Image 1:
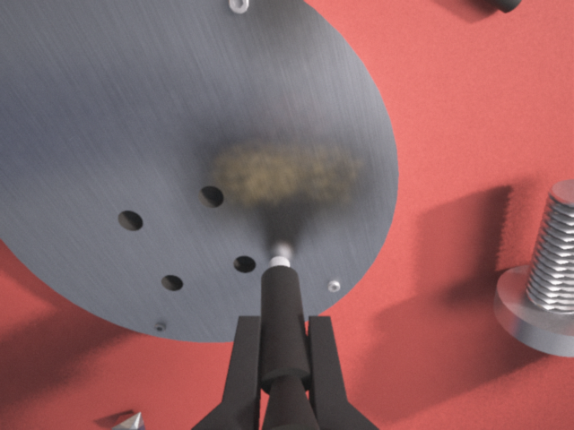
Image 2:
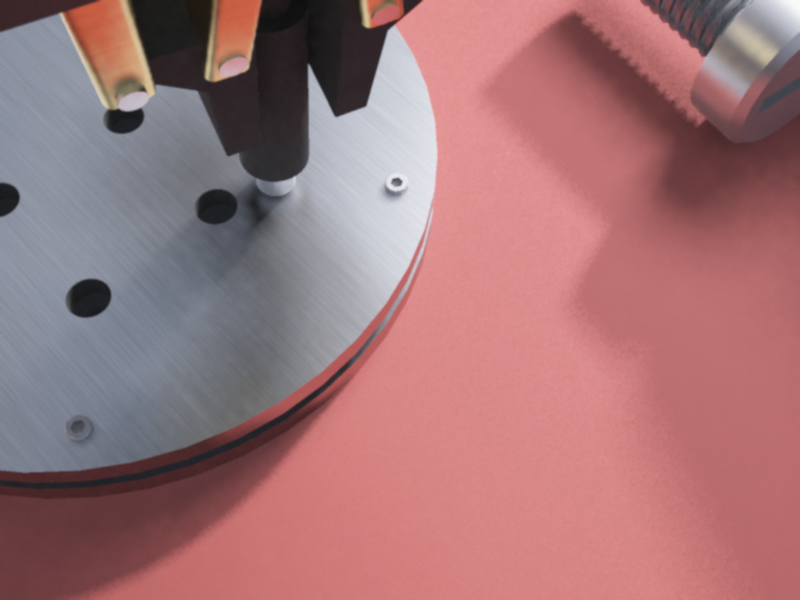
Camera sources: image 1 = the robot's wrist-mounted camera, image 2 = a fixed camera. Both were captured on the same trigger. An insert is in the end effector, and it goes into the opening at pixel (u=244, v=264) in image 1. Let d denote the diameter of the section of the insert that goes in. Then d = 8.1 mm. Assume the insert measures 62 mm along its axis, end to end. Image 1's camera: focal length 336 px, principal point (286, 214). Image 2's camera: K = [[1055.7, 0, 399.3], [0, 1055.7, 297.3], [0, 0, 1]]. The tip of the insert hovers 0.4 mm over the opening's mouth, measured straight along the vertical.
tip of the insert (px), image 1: (278, 264)
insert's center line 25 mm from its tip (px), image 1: (282, 314)
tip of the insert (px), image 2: (275, 181)
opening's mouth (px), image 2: (215, 206)
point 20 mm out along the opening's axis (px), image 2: (201, 145)
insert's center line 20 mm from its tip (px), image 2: (272, 116)
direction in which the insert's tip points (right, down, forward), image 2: [-0.07, 0.52, 0.85]
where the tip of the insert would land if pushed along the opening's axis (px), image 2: (275, 182)
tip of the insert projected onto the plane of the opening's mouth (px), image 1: (278, 263)

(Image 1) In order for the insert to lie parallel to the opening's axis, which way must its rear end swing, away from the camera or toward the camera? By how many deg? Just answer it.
0 degrees

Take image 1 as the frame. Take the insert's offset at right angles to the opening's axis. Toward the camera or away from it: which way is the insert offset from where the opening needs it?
Toward

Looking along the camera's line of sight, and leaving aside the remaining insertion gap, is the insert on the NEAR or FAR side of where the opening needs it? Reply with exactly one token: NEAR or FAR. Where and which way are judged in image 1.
NEAR

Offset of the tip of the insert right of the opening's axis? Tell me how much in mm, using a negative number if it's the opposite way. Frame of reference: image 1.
13

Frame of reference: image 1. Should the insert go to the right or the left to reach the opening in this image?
The left

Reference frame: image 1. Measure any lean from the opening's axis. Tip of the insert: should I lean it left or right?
Right.

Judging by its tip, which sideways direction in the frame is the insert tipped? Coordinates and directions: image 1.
Left

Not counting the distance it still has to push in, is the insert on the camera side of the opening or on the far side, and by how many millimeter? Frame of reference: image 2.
On the far side, 3 mm.

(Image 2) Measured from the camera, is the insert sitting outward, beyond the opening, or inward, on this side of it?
Outward
